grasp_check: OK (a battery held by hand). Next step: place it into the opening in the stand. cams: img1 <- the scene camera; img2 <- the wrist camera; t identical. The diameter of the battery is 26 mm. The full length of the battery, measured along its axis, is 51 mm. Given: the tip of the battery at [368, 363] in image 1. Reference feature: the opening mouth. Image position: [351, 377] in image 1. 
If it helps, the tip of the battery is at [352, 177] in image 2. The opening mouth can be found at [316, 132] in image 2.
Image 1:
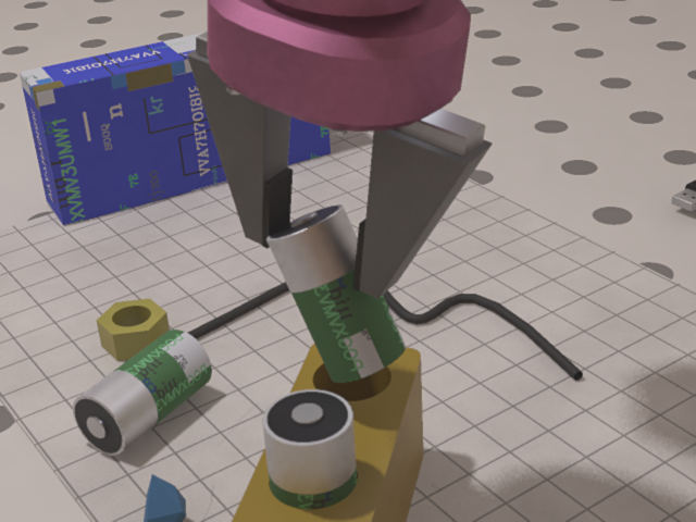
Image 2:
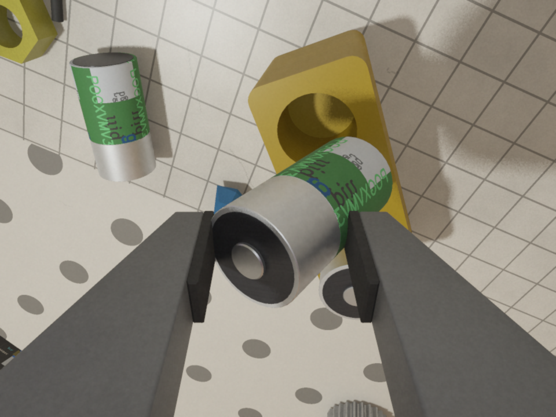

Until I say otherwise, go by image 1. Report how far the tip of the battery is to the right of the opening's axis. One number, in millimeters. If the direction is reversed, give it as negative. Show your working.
Leading end at [368, 363], opening at [351, 377]
Gap along the axis ≈ 14.9 mm
Pushed straight in, it lands at [370, 400]
Its miss has a component of 17.5 px to the right
Scale that way ≈ 3.03 px/mm
Offset = 17.5 / 3.03 = 5.8 mm
=> 5.8

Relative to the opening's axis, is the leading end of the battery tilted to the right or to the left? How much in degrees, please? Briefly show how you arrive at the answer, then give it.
Leading end at [368, 363]
50 mm back along its center line: [304, 221]
If it were straight, that would be at [361, 224]
The difference has a component of 57.5 px to the left
At about 3.31 px/mm, that's 57.5 / 3.31 = 17.4 mm
Its back end leans asin(17.4 / 50) = 20° that way, so its leading end points to the right
=> right, 20 degrees

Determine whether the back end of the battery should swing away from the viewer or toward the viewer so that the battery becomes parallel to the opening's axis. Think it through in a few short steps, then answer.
If it were straight, the battery would be seen about 55° from end-on
It's seen about 73° from end-on
Its back end leans 73 - 55 = 18° away from the viewer, so its leading end points toward the viewer
=> toward

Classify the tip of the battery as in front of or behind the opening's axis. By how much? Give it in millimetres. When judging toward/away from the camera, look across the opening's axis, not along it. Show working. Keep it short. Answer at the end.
Image 1: leading end at [368, 363], opening at [351, 377]
Image 2: leading end at [352, 177], opening at [316, 132]
Let g be the gap along the axis, d the offset away from image 1's camera, and s the offset to the right in image 1
s ≈ 5.8 mm
In image 1 it looks 4.1 mm out along the axis: 0.81 g + 0.58 d - 0.01 s = 4.1
In image 2 it looks 11.3 mm out along the axis: 0.39 g - 0.68 d - 0.63 s = 11.3
Solving: g = 14.8 mm, d = -13.5 mm
=> in front, 13.5 mm
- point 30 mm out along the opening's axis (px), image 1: [347, 301]
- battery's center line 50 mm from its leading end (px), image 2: [250, 259]
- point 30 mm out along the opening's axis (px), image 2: [307, 175]
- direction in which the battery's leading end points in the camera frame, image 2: [0.59, -0.42, 0.69]
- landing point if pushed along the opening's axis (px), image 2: [352, 156]

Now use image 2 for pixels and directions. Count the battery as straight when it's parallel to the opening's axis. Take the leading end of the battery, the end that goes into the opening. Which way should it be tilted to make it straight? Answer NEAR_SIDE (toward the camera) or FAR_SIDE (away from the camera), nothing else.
NEAR_SIDE

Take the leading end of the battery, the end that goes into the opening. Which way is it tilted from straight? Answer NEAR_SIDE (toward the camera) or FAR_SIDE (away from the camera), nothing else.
FAR_SIDE
